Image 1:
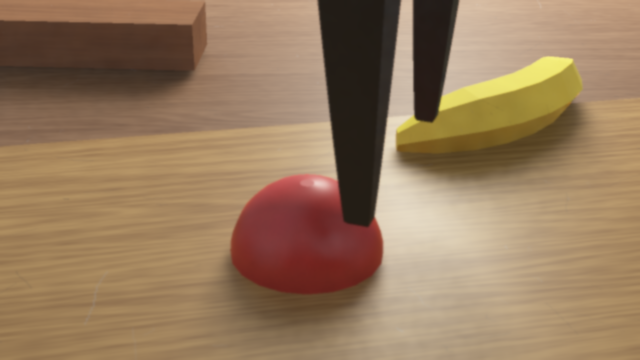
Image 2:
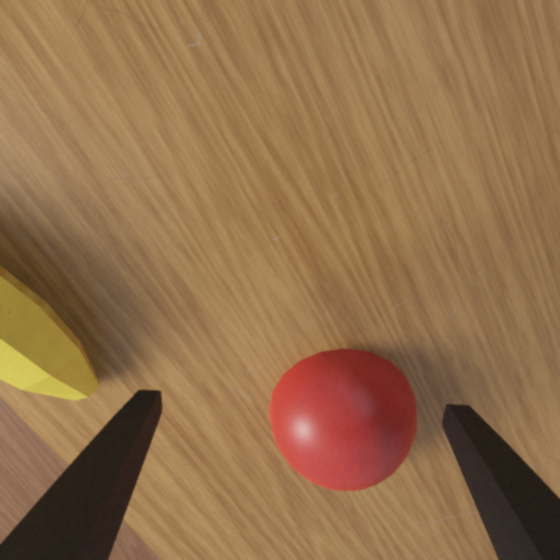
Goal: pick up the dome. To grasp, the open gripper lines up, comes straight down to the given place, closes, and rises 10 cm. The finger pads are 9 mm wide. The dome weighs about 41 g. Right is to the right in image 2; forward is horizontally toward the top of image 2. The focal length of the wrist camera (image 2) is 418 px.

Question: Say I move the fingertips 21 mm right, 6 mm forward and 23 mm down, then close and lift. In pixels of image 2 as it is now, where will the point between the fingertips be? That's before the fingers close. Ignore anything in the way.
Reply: (356, 353)

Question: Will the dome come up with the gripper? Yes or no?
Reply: No
